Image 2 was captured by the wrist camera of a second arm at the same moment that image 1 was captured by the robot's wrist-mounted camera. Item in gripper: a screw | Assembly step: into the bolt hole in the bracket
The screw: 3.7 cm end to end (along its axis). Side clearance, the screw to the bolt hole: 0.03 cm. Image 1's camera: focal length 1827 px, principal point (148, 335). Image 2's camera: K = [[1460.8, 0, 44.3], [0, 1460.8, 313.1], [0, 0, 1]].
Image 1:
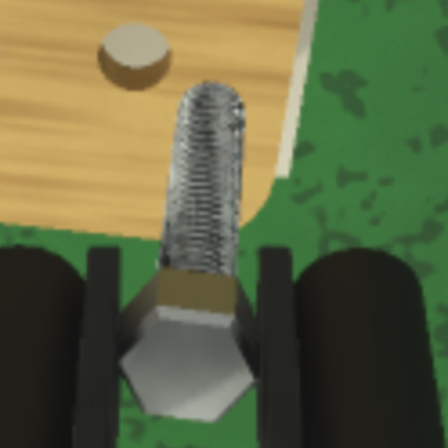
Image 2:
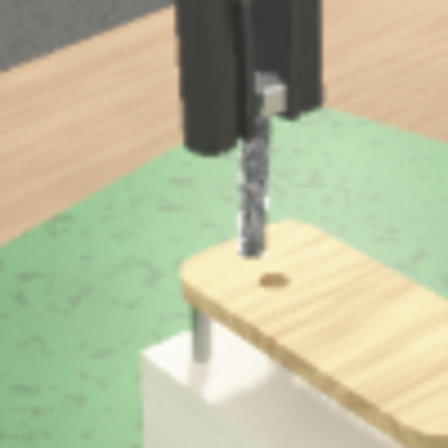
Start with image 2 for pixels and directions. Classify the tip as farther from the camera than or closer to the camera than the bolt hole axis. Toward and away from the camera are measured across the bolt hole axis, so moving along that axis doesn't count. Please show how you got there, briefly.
Image 2: tip at (251, 253), bolt hole at (274, 281)
Image 1: tip at (211, 110), bolt hole at (134, 57)
Let g be the gap along the axis, d the offset away from image 2's camera, and s the offset to the right in image 2
s ≈ -4.8 mm
In image 2 it looks 5.5 mm out along the axis: 0.85 g + 0.53 d = 5.5
In image 1 it looks 6.9 mm across the axis (right is positive): -0.7 d - 0.71 s = 6.9
Solving: g = 9.6 mm, d = -5.0 mm
Answer: Closer

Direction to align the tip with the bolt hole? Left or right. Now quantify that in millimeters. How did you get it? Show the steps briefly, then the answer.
Tip at (251, 253), bolt hole at (274, 281)
Gap along the axis ≈ 9.6 mm
Pushed straight in, it lands at (250, 293)
Its miss has a component of 23.4 px left
Scale that way ≈ 4.86 px/mm
Offset = 23.4 / 4.86 = 4.8 mm
Answer: Right, 4.8 mm

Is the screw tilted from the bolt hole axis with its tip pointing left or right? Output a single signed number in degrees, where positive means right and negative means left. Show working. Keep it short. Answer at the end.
Tip at (251, 253)
30 mm back along its center line: (256, 115)
If it were straight, that would be at (254, 119)
The difference has a component of 2.2 px right
At about 5.25 px/mm, that's 2.2 / 5.25 = 0.4 mm
Its tail end leans asin(0.4 / 30) = 1° that way, so its tip points left
Answer: -1

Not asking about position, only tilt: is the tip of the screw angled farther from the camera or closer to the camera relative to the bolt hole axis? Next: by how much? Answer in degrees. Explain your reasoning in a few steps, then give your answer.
If it were straight, the screw would be seen about 59° from end-on
It's seen about 62° from end-on
Its tail end leans 62 - 59 = 3° farther from the camera, so its tip points closer to the camera
Answer: Closer, 3°

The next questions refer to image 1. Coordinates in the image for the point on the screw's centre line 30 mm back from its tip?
(192, 311)

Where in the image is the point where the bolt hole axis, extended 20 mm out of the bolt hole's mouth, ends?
(127, 165)

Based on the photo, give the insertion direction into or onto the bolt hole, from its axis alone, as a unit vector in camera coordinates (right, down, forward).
[0.02, -0.56, 0.83]

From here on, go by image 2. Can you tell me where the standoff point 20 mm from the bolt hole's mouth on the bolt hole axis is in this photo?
(277, 197)

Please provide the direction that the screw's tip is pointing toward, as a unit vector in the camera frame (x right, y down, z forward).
[0.04, 0.86, 0.50]

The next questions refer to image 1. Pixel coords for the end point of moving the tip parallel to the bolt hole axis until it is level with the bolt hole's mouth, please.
(211, 61)

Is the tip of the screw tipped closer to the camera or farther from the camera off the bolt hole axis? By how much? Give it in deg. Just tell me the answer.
Closer, 2°

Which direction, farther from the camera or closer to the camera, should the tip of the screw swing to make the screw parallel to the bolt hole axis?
Farther
